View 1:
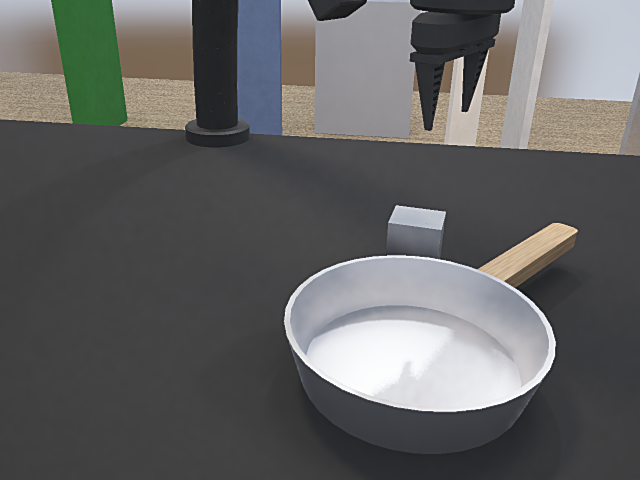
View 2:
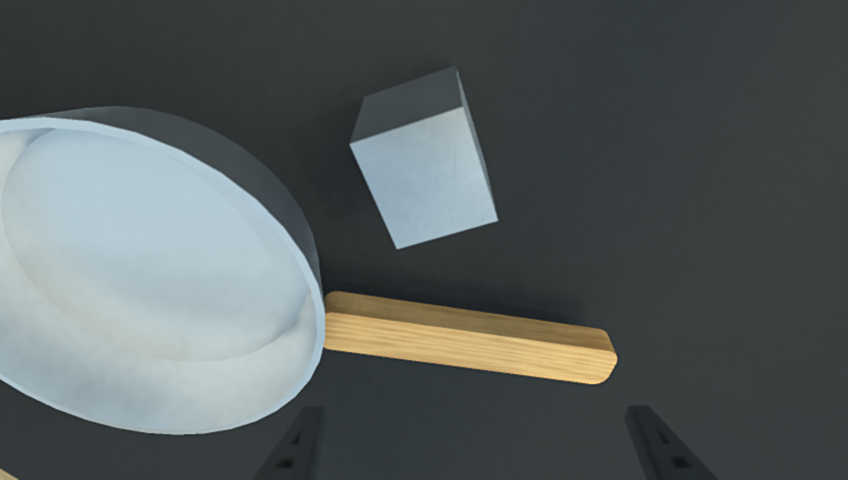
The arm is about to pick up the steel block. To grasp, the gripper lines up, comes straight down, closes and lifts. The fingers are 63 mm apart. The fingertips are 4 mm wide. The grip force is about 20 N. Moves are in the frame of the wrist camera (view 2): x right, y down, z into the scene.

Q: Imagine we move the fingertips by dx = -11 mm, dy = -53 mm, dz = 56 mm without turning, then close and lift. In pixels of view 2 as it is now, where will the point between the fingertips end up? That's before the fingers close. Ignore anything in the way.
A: [424, 188]

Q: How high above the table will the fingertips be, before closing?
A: 51 mm

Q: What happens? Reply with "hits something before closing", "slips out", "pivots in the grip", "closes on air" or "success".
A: closes on air
